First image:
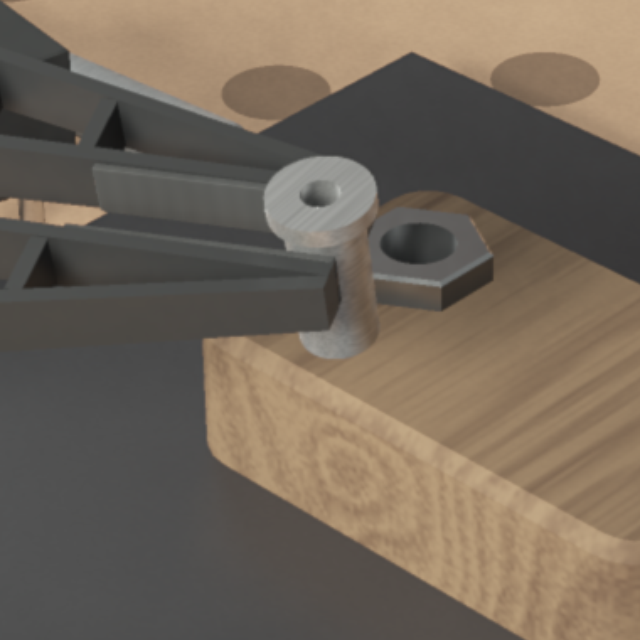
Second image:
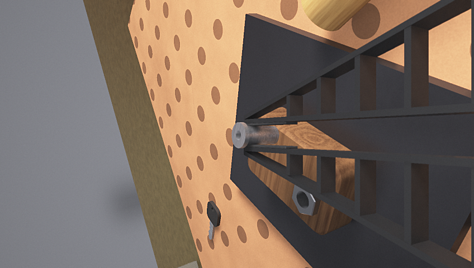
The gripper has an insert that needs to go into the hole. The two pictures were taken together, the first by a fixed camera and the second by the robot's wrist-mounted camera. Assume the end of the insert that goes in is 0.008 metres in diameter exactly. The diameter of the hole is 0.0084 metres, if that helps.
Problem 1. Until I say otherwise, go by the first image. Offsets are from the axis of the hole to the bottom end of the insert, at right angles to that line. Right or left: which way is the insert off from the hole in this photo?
It's off to the left.
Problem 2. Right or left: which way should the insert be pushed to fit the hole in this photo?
It should be pushed to the right.
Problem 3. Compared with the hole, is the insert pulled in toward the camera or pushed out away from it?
Pulled in
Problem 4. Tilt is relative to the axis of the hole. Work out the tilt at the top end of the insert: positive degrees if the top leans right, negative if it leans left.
-5°
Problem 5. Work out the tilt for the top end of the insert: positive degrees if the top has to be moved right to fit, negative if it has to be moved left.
+5°
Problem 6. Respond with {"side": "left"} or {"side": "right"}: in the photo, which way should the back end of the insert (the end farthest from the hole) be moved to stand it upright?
{"side": "right"}
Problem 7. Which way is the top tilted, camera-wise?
Toward the camera.
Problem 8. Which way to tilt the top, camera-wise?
Away from the camera.
